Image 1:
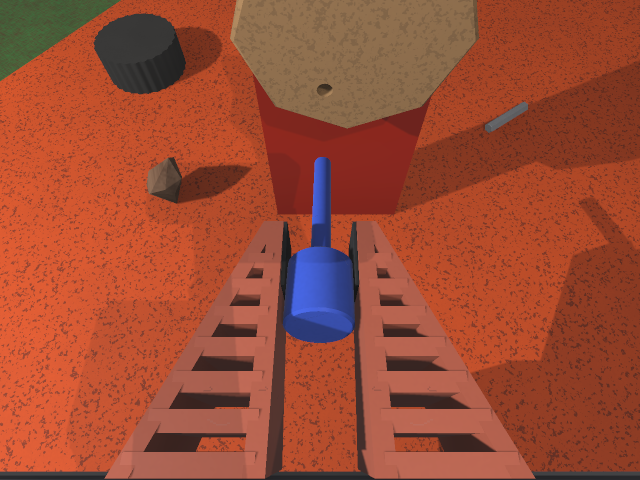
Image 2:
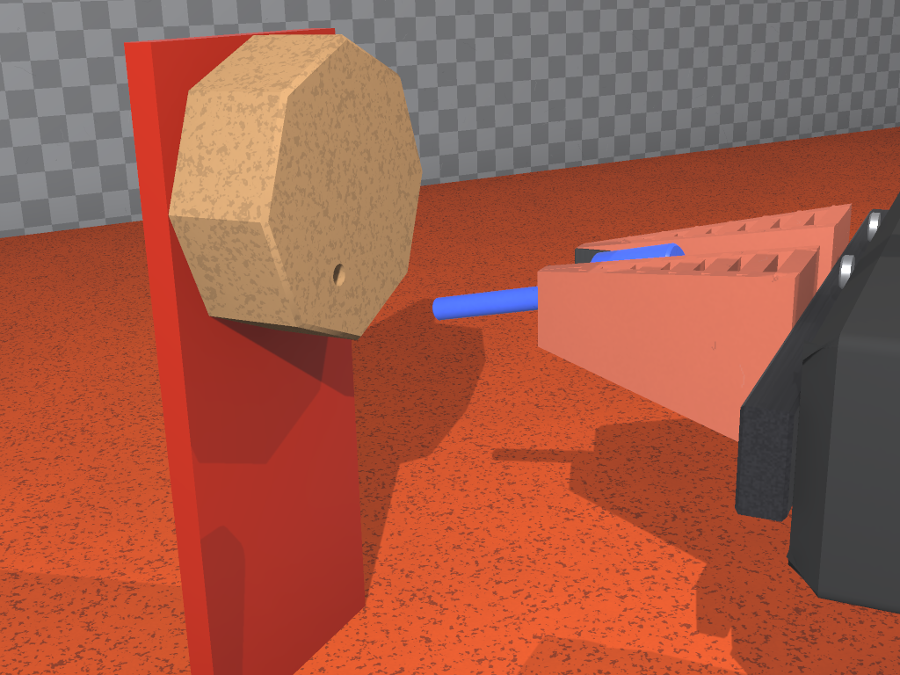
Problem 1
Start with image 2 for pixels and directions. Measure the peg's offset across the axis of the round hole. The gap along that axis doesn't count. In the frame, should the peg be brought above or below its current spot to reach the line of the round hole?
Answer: Above
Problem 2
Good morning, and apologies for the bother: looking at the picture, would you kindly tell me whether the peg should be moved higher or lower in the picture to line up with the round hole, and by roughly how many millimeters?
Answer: Higher, by 4.6 mm
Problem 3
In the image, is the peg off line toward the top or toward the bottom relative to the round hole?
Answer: Toward the bottom
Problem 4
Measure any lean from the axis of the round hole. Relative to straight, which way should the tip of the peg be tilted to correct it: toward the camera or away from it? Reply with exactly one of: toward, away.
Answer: toward
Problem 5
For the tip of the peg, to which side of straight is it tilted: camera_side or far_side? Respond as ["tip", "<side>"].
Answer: ["tip", "far_side"]
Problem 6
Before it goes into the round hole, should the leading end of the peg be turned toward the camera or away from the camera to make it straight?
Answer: toward
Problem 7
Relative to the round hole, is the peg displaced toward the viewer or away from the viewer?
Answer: Away from the viewer
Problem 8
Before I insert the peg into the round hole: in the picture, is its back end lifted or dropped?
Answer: Lifted
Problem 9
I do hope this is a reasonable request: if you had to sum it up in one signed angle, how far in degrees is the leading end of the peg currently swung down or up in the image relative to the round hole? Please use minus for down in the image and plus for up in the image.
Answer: -11°
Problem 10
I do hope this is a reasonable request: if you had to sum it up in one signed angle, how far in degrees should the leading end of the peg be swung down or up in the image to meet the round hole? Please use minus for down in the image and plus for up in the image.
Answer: +11°
